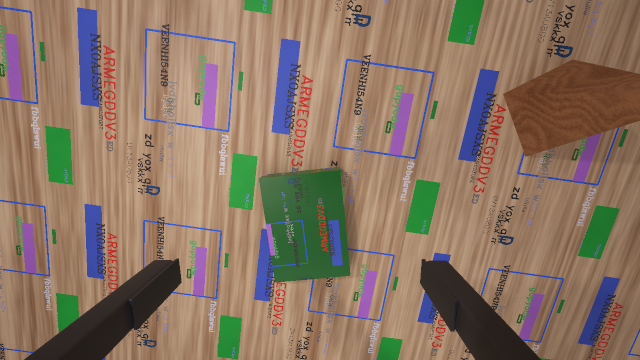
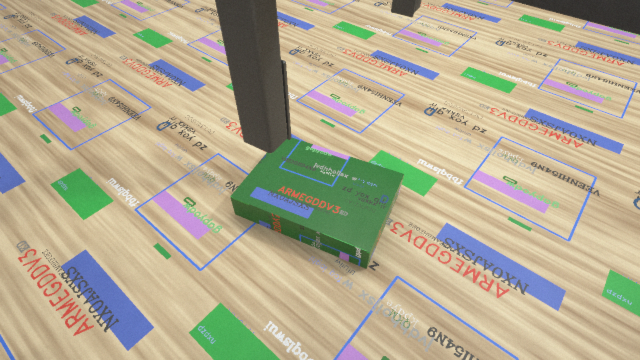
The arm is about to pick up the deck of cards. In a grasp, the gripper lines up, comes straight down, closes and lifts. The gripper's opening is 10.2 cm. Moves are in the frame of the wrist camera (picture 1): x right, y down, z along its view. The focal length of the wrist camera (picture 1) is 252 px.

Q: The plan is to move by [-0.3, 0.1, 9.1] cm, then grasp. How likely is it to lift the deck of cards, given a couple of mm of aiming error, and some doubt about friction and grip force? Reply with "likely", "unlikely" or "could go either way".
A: could go either way
